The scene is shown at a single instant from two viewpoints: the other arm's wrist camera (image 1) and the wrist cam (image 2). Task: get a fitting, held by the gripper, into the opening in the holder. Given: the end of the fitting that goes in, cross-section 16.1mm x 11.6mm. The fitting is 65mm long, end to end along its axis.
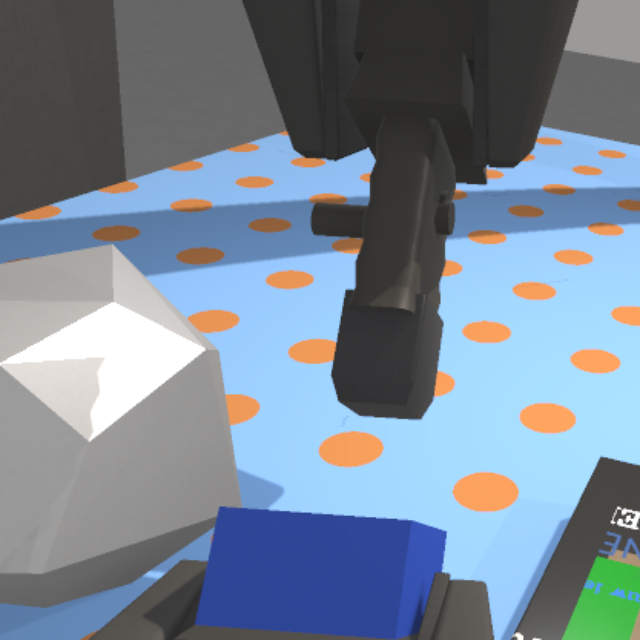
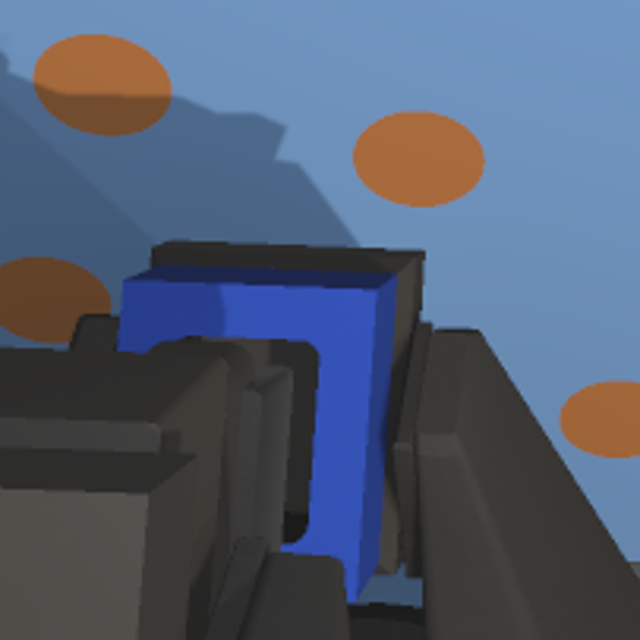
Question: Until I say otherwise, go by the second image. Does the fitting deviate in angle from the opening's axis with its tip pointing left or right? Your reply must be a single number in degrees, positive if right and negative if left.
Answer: 0
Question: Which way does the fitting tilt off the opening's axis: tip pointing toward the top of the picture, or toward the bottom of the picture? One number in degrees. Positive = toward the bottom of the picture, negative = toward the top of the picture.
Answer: 0
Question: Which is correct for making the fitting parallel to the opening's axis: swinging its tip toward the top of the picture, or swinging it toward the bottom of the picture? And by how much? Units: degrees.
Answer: 0°
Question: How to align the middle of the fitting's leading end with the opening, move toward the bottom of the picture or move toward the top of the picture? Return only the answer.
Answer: down
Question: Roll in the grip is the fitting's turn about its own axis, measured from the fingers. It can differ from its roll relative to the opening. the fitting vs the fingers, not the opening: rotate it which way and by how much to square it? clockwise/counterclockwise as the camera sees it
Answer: clockwise, 2°
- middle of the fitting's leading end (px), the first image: (381, 410)
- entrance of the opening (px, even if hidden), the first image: (344, 520)
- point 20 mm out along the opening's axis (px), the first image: (368, 374)
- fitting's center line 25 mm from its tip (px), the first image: (406, 245)
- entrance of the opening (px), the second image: (238, 439)
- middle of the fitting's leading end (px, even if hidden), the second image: (226, 454)
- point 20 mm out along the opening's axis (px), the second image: (183, 487)
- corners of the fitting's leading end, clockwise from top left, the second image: (177, 375), (286, 379), (275, 535), (165, 531)
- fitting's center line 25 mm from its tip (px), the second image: (144, 525)
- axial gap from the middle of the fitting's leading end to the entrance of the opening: 15.2 mm
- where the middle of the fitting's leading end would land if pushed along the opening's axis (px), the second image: (264, 421)
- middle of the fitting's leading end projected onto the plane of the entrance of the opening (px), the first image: (364, 522)
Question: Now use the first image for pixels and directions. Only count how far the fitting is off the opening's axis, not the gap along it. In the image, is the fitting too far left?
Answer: No
